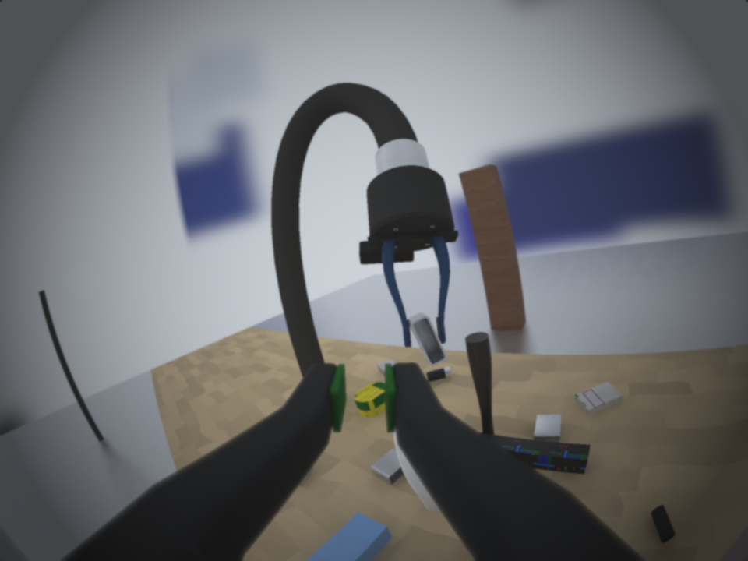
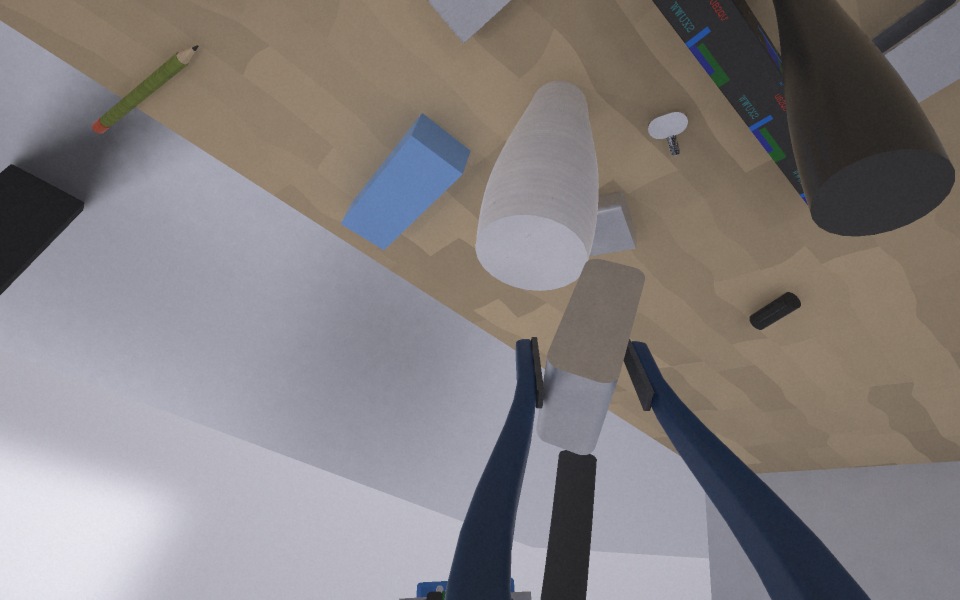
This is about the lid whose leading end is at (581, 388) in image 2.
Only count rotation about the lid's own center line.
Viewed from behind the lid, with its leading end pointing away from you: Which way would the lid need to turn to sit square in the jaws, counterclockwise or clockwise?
Counterclockwise

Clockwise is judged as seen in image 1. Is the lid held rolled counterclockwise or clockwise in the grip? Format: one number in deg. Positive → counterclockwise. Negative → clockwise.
21

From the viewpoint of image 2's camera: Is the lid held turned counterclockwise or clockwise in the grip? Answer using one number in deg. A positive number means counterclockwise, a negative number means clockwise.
-21
